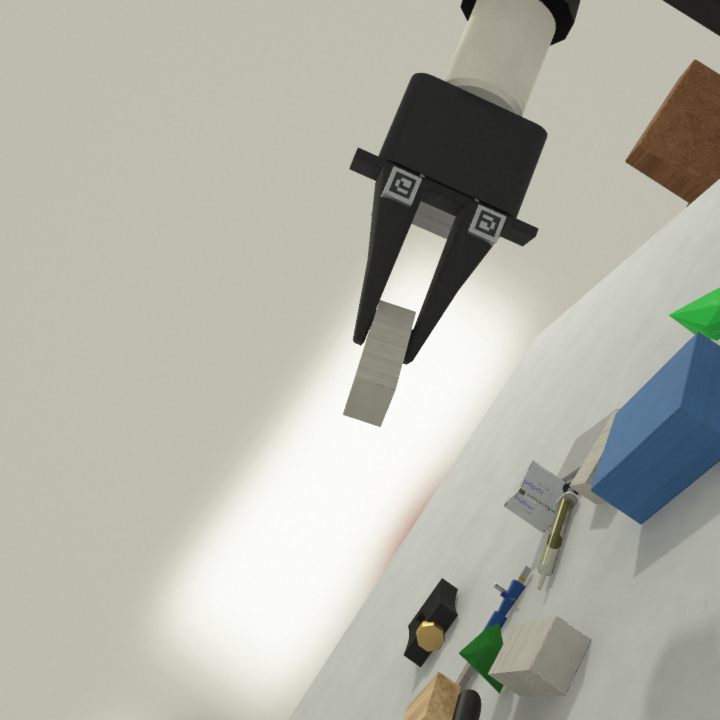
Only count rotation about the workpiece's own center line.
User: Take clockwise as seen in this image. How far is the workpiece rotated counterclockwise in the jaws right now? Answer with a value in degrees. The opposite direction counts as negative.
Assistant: 6.6
